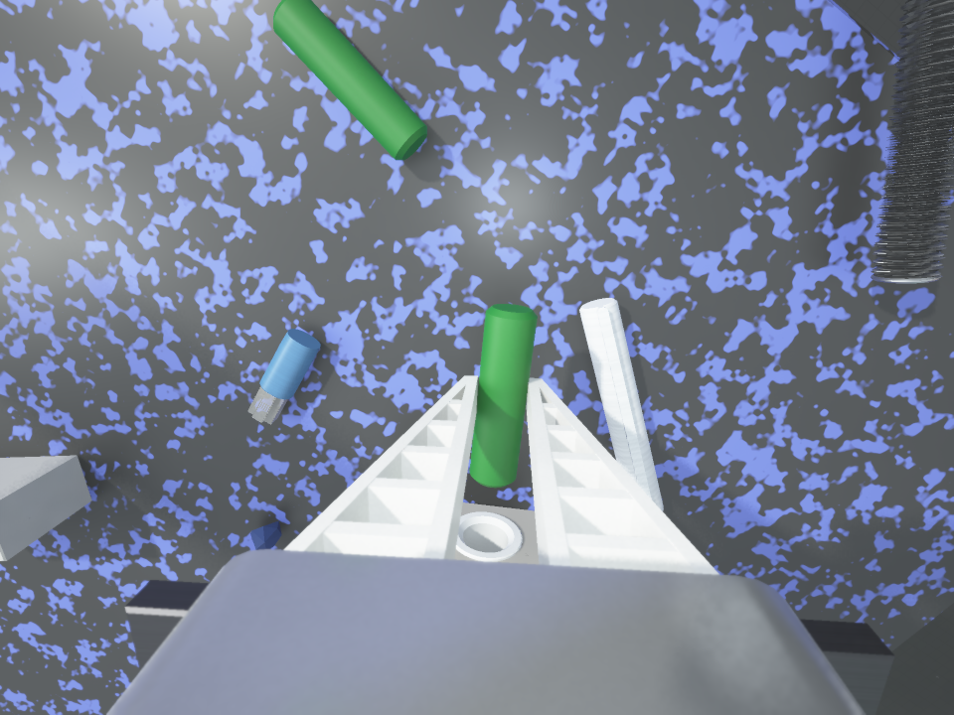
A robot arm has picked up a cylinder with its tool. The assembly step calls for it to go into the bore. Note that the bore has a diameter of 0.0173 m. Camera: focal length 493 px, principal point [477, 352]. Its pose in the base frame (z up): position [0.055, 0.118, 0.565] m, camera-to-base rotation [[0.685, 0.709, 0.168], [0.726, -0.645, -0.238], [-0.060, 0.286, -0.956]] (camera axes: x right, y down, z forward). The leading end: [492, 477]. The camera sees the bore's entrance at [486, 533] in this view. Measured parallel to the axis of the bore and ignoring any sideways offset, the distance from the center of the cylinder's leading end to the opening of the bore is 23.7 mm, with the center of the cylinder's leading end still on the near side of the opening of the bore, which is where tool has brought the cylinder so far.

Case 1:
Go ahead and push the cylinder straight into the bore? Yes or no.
Yes. It's lined up and straight, so slide it straight in.

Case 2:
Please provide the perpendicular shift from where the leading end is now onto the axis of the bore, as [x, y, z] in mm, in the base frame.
[0.1, 0.1, 0.1]

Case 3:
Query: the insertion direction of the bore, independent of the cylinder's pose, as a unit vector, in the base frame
[0.66, -0.75, 0.00]

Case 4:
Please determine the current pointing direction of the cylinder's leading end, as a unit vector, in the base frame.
[0.66, -0.75, 0.00]
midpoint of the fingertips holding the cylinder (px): [502, 392]
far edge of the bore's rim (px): [487, 519]
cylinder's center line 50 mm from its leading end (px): [508, 345]
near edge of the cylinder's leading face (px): [491, 487]
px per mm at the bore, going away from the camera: 1.7
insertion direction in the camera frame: [-0.09, 0.95, 0.29]
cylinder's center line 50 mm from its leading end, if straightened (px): [508, 345]
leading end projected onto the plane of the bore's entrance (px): [485, 533]
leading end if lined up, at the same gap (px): [492, 477]
